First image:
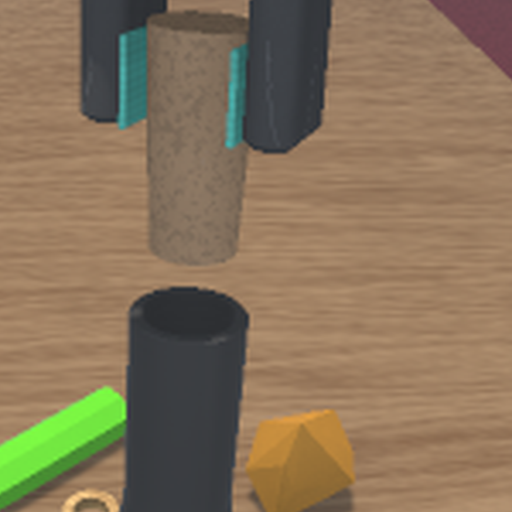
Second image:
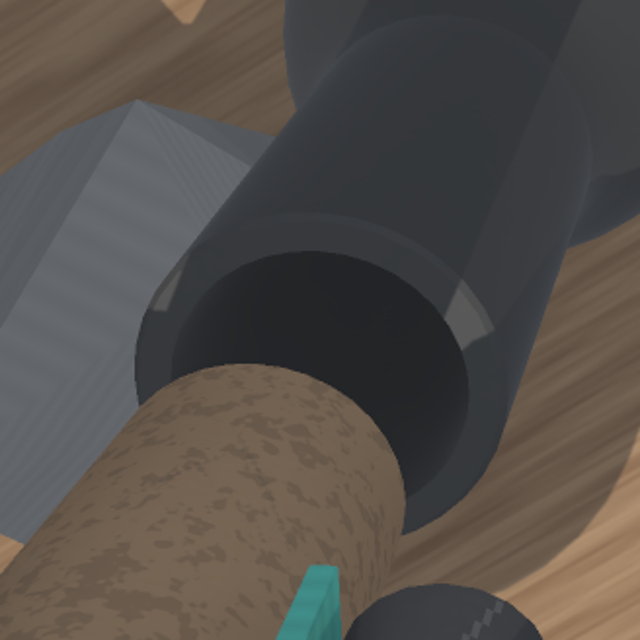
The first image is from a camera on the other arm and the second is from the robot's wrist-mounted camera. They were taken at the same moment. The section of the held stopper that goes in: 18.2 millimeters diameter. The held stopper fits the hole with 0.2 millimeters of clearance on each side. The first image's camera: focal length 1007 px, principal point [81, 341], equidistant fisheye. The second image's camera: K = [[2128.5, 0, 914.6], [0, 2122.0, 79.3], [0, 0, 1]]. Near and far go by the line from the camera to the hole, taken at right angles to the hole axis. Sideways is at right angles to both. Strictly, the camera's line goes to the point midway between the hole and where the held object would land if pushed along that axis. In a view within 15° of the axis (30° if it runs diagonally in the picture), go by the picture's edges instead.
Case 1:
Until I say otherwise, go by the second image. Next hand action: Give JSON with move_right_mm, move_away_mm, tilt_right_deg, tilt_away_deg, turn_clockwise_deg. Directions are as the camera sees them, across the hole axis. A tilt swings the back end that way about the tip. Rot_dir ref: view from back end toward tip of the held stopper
{"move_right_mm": 0.1, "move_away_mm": 0.1, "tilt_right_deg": 0, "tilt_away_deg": 0, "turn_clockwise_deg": 0}

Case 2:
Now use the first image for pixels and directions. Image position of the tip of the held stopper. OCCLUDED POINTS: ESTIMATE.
[192, 247]

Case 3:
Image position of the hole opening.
[188, 312]

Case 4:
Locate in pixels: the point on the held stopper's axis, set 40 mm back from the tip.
[202, 35]

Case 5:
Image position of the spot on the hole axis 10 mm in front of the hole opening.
[191, 265]

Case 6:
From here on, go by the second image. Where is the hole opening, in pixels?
[320, 387]

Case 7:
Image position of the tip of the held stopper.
[258, 495]

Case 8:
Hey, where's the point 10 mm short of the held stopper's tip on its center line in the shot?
[205, 591]

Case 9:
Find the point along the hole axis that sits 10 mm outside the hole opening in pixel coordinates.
[278, 464]

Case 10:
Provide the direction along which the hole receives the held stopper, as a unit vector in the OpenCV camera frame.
[-0.02, -0.31, 0.95]

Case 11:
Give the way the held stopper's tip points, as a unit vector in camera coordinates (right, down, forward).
[-0.02, -0.31, 0.95]

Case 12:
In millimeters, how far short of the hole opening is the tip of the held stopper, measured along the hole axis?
14 mm

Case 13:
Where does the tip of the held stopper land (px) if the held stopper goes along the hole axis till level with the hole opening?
[319, 385]

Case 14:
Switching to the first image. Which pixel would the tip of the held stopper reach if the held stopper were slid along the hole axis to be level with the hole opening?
[189, 313]
